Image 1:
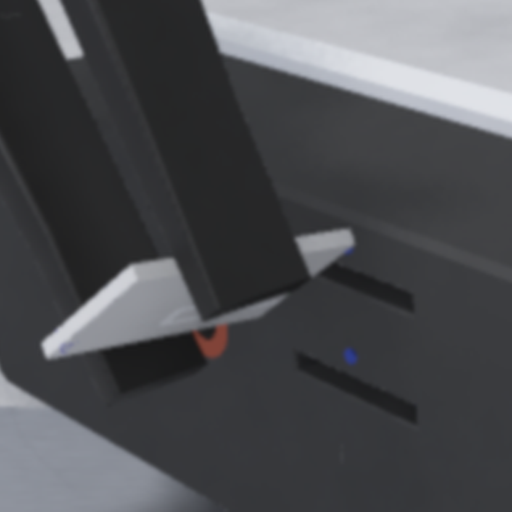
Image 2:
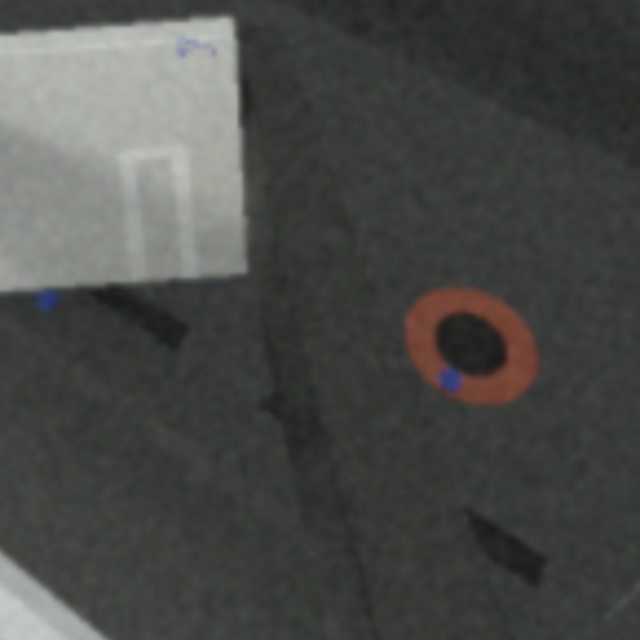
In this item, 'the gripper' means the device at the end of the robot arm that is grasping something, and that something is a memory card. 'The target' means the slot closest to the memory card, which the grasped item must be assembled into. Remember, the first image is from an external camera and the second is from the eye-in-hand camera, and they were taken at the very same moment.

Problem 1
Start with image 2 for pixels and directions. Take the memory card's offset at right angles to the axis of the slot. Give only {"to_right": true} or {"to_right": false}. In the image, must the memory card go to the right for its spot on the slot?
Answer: {"to_right": false}
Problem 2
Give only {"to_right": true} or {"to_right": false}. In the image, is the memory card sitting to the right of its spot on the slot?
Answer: {"to_right": true}
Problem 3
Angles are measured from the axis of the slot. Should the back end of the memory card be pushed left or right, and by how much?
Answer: Right, 4°
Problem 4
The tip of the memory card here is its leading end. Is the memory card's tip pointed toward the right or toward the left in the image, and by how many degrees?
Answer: Toward the right, 4°
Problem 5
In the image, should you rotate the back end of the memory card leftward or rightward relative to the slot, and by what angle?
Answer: Rightward, 4°
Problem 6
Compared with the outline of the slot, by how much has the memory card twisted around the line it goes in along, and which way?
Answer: Anticlockwise, 38°.
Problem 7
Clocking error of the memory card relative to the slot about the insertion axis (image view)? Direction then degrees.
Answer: CCW 38 deg
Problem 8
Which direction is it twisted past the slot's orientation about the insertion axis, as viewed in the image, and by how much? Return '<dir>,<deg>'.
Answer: counterclockwise,38
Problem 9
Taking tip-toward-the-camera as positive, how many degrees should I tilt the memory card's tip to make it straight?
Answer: 6 degrees
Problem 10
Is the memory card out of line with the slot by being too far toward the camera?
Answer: Yes
